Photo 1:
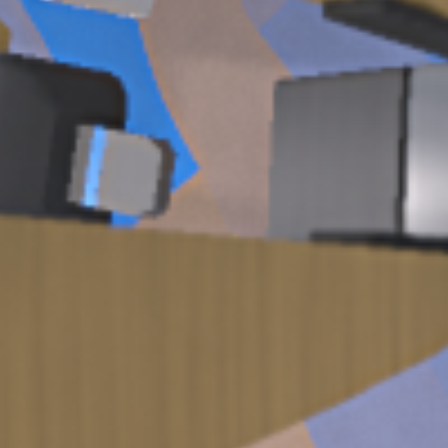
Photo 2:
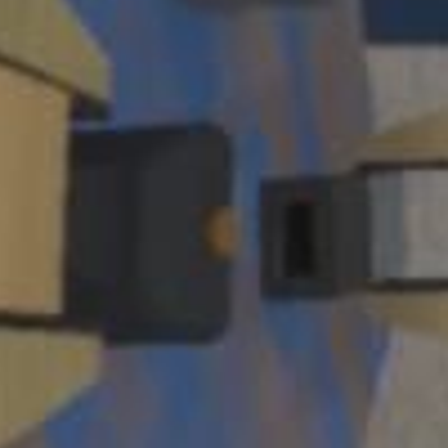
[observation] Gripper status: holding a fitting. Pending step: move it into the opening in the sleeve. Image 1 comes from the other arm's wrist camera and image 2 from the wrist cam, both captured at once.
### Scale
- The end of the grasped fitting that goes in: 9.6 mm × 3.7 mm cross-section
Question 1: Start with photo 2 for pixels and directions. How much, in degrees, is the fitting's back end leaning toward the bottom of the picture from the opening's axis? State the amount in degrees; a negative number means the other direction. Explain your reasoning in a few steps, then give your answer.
Tip at (230, 256)
50 mm back along its center line: (33, 214)
If it were straight, that would be at (41, 304)
The difference has a component of 88.9 px toward the top of the picture
At about 10.24 px/mm, that's 88.9 / 10.24 = 8.7 mm
Its back end leans asin(8.7 / 50) = 10° that way, so its tip points toward the bottom of the picture
=> -10
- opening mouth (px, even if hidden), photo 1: (305, 167)
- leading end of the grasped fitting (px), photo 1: (165, 180)
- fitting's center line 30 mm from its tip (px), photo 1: (34, 153)
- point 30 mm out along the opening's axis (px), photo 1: (137, 180)
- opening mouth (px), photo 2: (296, 239)
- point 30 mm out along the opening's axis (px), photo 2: (218, 258)
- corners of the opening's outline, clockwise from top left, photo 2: (279, 203), (311, 202), (313, 276), (282, 277)
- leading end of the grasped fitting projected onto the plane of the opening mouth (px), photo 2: (293, 241)
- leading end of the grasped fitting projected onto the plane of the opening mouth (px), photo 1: (307, 170)
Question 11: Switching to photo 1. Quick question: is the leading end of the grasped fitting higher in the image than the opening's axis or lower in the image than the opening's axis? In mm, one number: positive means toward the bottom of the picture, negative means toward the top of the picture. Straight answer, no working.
+0.3
